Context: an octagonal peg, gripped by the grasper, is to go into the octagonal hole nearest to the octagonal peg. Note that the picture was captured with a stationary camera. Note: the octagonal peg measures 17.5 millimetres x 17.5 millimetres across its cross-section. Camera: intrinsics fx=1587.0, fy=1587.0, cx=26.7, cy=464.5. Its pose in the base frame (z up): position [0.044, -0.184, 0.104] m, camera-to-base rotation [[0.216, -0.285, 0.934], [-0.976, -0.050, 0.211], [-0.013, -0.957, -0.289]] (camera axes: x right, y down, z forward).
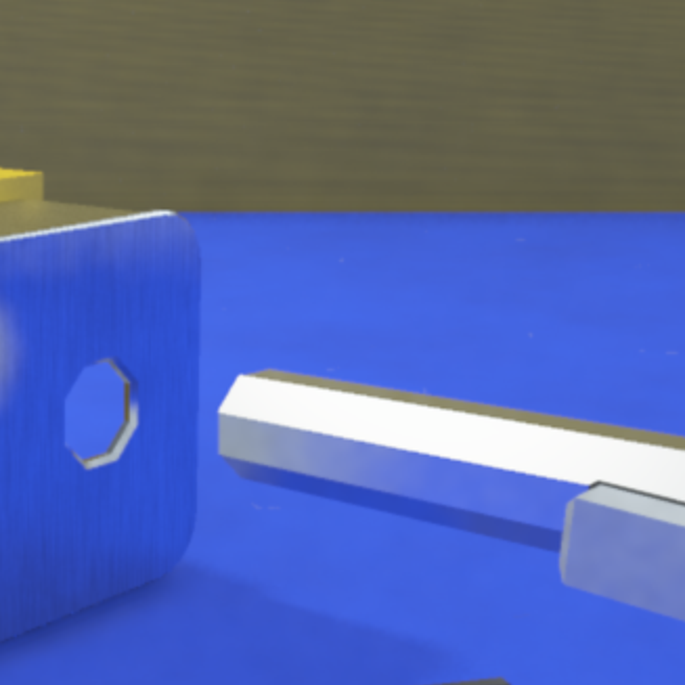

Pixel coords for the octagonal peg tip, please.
(251,422)
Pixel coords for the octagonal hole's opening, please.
(102,412)
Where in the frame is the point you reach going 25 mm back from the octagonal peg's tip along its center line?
(370,446)
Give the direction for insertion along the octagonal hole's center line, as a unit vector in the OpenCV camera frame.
[-0.71, -0.19, 0.68]
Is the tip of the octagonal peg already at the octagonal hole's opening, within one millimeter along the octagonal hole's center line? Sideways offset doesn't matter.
No
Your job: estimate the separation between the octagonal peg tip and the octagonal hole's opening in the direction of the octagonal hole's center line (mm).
33.9
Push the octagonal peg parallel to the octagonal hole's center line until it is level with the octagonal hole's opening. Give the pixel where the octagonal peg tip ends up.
(101,389)
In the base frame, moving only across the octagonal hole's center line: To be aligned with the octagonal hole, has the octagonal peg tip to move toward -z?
Yes
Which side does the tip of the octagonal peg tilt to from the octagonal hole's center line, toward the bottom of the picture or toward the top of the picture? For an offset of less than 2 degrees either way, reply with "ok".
ok
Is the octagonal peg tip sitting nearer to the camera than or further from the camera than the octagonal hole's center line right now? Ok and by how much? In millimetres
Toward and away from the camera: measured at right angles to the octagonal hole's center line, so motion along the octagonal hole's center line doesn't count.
1.6 mm nearer
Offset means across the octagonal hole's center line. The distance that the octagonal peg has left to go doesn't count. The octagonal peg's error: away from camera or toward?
Toward the camera.
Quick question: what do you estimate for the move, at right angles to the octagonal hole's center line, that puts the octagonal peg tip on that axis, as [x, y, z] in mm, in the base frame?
[0.1, -0.1, -4.3]
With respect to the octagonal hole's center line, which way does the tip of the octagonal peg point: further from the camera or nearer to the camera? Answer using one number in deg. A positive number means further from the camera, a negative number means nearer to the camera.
6.1
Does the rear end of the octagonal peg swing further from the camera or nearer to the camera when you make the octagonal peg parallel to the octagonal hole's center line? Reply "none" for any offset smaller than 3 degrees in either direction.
Further
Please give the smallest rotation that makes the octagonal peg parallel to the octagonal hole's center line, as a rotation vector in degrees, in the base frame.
[2, -1, 5]
